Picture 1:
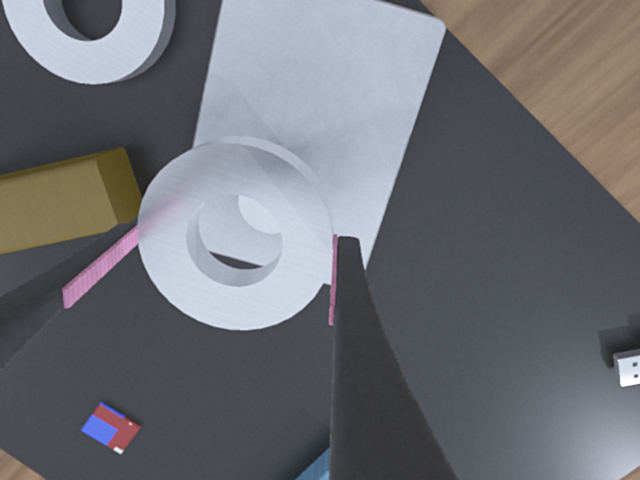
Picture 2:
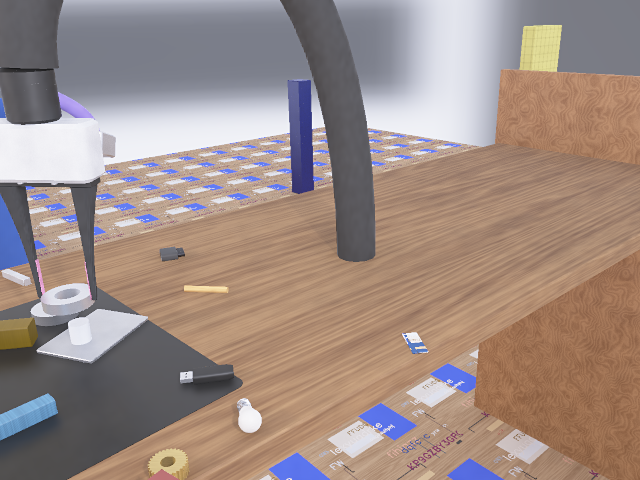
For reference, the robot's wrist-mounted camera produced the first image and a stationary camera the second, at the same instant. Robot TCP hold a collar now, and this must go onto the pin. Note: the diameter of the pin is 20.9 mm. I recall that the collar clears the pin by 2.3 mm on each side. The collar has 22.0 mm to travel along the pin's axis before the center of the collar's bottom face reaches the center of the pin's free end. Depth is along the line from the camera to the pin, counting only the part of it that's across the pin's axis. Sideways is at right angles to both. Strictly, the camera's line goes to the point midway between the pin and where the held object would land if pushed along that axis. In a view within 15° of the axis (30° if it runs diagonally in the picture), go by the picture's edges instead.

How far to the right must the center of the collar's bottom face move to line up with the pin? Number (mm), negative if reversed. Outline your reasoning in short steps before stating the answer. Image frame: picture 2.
Leading end at [69, 304], pin at [78, 322]
Gap along the axis ≈ 22.0 mm
Pushed straight on, it lands at [73, 322]
Its miss has a component of 5.2 px to the left
Scale that way ≈ 1.02 px/mm
Offset = 5.2 / 1.02 = 5.1 mm
Answer: 5.1
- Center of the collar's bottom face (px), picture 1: [243, 227]
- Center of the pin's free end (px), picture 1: [271, 202]
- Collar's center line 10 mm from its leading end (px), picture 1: [235, 239]
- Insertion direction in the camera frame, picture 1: [0.05, -0.33, 0.94]
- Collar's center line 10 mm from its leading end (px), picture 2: [67, 295]
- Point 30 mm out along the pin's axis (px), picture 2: [73, 296]
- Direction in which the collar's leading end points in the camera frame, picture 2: [0.04, 0.94, 0.35]
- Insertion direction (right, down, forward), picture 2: [0.02, 0.94, 0.35]
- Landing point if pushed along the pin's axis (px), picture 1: [255, 206]
